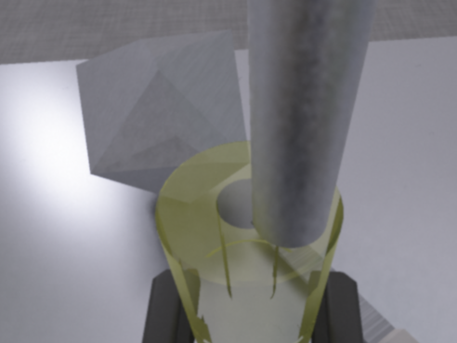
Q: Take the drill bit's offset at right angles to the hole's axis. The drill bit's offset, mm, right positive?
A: 3.9 mm

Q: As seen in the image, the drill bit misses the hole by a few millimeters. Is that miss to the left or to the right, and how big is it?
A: To the right, 3.9 mm

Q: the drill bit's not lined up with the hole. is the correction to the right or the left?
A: to the left

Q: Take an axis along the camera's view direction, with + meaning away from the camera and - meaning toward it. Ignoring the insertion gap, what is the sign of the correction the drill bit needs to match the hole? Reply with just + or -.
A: +

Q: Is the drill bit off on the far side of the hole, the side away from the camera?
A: No

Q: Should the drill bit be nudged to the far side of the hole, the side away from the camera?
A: Yes
